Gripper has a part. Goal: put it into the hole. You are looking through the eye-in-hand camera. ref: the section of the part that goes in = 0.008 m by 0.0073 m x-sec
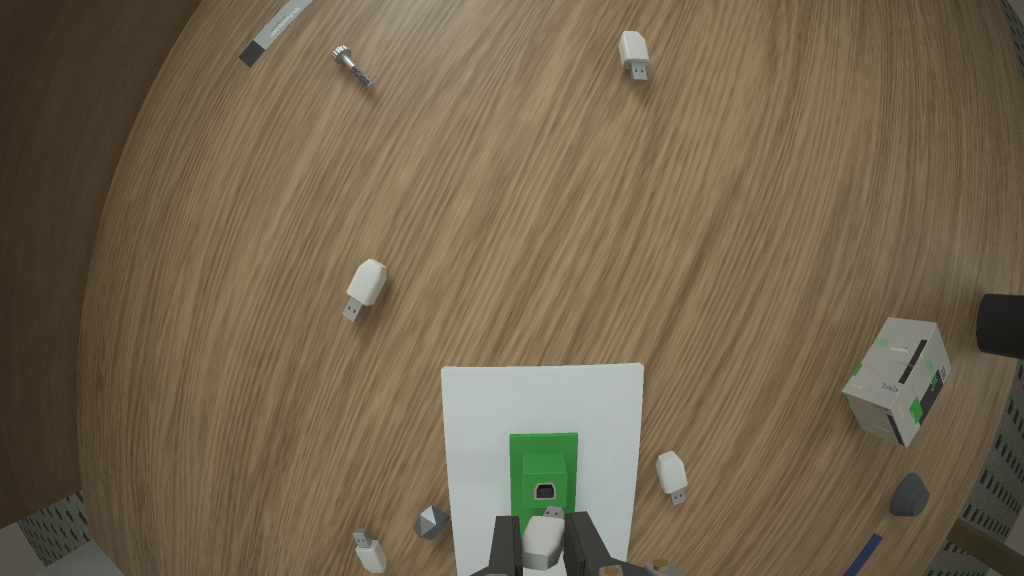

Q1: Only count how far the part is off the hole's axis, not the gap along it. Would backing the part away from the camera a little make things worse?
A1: No
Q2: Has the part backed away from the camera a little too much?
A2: No
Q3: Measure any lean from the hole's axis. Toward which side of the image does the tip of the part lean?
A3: Right
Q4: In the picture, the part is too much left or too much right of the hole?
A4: Too much right
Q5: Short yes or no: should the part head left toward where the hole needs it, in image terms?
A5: Yes
